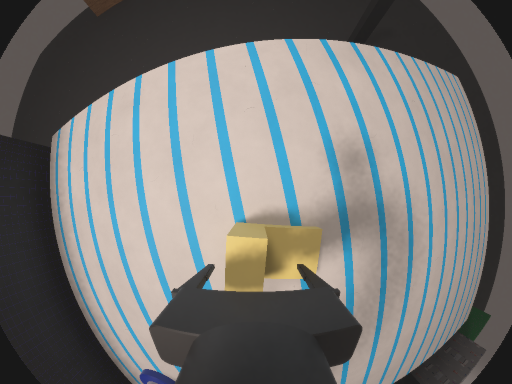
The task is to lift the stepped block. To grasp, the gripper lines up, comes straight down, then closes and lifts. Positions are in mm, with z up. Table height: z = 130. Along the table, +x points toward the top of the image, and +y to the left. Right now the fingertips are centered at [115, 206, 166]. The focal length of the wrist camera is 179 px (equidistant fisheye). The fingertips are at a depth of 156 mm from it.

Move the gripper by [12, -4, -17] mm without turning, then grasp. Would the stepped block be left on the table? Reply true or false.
false

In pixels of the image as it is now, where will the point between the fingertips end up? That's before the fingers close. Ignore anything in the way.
[259, 249]

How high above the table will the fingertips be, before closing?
19 mm

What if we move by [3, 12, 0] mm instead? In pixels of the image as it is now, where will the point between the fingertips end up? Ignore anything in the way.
[243, 264]

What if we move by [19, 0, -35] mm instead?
[255, 238]

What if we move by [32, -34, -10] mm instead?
[291, 231]
